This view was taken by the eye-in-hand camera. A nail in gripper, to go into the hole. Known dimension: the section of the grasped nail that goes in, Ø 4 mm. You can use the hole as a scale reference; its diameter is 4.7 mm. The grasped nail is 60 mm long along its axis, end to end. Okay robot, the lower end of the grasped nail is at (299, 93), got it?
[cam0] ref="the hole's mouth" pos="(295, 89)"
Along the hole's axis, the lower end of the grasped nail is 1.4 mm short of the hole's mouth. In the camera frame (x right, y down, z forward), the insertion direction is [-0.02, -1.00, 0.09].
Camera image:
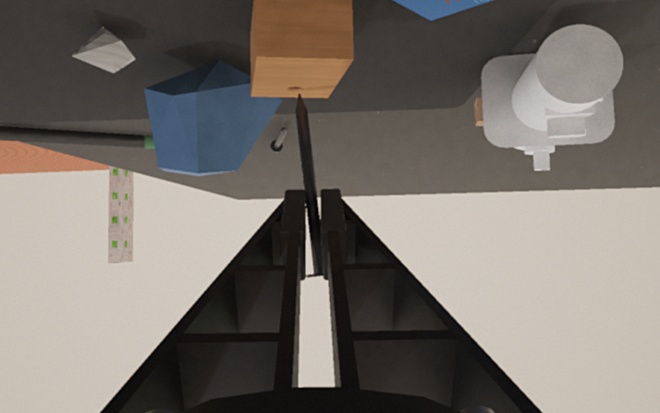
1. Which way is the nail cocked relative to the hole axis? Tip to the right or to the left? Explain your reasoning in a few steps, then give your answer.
Tip at (299, 93)
50 mm back along its center line: (316, 244)
If it were straight, that would be at (302, 245)
The difference has a component of 14.4 px to the right
At about 3.12 px/mm, that's 14.4 / 3.12 = 4.6 mm
Its tail end leans asin(4.6 / 50) = 5° that way, so its tip points to the left
Answer: Left

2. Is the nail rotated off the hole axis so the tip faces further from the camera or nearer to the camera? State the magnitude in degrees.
5° further

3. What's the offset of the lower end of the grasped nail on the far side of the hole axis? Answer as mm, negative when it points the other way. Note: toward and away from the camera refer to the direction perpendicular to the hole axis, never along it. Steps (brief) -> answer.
Tip at (299, 93), hole at (295, 89)
Gap along the axis ≈ 1.4 mm
Pushed straight in, it lands at (299, 89)
Its miss has a component of 0.3 px further from the camera
Scale that way ≈ 0.84 px/mm
Offset = 0.3 / 0.84 = 0.4 mm
Answer: 0.4

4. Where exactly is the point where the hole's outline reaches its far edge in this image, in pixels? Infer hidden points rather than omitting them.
(295, 91)

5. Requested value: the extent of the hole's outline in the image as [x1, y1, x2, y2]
[288, 87, 302, 91]

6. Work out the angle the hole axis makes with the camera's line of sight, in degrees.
74

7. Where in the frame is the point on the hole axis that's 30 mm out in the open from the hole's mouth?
(296, 179)

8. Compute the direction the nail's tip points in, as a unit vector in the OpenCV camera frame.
[-0.11, -0.98, 0.17]

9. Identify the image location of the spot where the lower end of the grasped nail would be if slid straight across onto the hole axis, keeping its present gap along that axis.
(295, 93)

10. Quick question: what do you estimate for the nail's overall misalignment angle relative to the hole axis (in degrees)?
7
